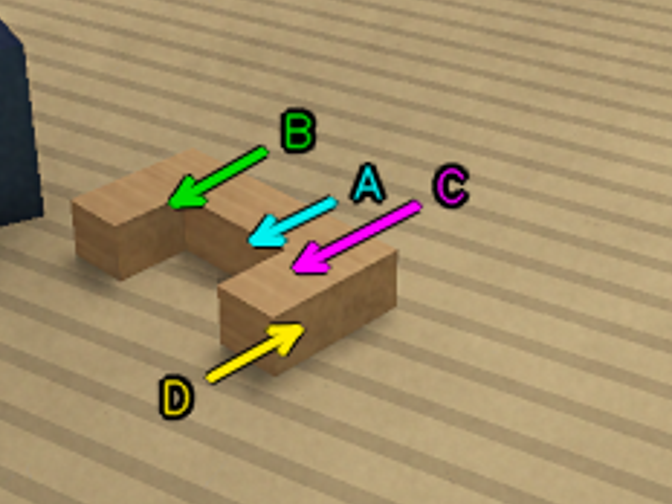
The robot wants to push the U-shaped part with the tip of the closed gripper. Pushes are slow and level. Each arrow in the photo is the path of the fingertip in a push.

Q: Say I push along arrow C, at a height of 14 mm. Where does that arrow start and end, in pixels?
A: From (415, 206) to (298, 267)

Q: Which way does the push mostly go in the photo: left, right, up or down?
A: left

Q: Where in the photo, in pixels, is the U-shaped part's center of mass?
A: (240, 247)

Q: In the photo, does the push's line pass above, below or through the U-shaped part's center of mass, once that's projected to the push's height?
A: Below it

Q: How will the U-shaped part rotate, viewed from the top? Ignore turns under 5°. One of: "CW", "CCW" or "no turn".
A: CW
